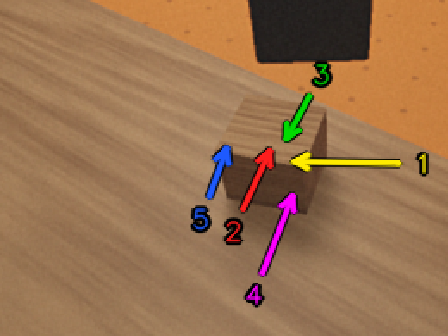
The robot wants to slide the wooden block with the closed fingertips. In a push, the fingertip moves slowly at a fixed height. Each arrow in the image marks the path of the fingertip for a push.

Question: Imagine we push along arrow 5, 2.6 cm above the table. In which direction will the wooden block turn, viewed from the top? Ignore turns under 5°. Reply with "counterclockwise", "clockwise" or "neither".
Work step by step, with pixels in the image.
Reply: The push goes from (209, 196) to (226, 148).
In the image, it goes mostly up.
The center of mass is at (276, 153). Projected to the push's height, it's at (274, 140).
The push's line passes left of the center of mass.
Pushing up, left of the center of mass, turns it clockwise.
Answer: clockwise
